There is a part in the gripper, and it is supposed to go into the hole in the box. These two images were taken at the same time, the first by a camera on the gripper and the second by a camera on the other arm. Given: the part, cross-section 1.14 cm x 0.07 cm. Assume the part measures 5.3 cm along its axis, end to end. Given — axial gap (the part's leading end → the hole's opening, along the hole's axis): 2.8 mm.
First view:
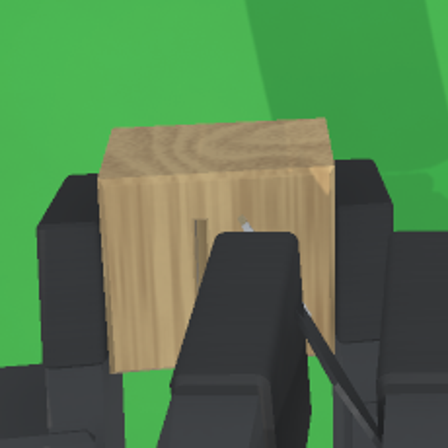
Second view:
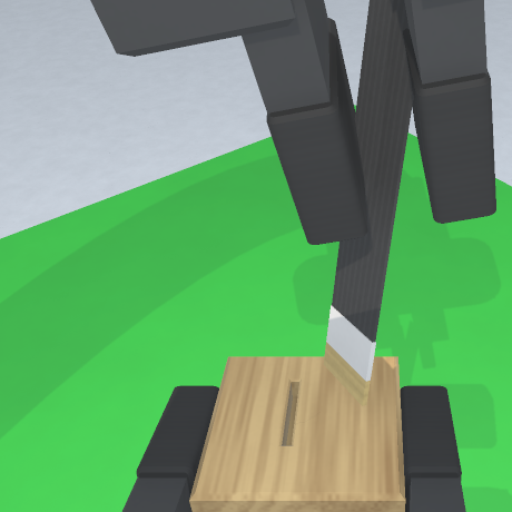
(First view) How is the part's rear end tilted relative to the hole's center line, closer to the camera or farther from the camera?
Closer
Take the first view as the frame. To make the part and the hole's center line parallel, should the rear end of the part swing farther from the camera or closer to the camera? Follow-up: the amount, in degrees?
Farther, 14°
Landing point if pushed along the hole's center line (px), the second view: (344, 397)
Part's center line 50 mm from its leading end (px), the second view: (394, 19)
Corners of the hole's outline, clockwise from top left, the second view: (290, 380), (299, 380), (291, 444), (281, 444)
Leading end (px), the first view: (266, 254)
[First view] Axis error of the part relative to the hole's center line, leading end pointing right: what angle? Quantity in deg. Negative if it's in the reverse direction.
-7
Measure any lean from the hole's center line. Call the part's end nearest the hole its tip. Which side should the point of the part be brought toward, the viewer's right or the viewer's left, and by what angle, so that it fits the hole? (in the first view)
The viewer's right, 7°
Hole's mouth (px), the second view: (290, 410)
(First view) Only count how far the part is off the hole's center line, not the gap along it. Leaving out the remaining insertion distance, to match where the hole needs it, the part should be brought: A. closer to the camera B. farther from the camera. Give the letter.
B
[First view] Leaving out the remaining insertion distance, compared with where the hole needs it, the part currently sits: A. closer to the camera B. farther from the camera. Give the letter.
A
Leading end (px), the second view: (344, 383)
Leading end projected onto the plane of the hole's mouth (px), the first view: (266, 242)
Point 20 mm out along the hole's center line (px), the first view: (195, 365)
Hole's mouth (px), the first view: (202, 266)
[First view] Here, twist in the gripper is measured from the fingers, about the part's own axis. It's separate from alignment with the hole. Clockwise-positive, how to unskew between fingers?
+33°
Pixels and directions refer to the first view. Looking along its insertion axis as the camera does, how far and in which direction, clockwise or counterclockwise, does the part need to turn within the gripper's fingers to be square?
It needs to turn 33° clockwise in the fingers.
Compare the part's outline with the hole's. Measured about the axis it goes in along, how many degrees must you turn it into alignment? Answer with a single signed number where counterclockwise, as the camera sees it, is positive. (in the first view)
-31 degrees
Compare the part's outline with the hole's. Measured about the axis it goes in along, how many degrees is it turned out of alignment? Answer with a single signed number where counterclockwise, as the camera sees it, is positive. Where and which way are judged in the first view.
+31 degrees
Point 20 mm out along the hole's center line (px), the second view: (279, 303)
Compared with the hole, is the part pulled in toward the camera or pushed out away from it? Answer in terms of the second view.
Pushed out
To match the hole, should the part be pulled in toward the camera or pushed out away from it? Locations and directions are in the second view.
Pulled in
